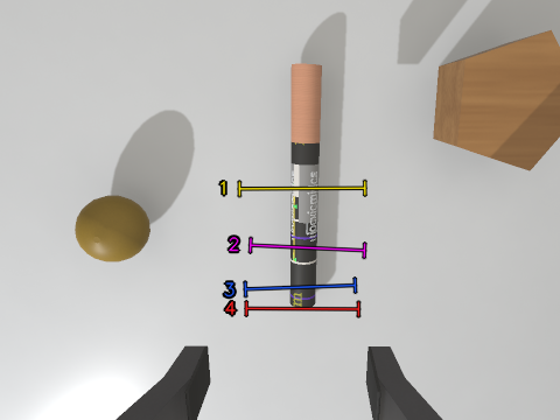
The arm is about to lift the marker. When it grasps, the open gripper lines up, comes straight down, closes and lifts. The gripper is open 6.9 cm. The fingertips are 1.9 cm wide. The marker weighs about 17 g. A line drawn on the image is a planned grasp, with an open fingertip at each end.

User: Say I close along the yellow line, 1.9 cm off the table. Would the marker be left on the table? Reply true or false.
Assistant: true
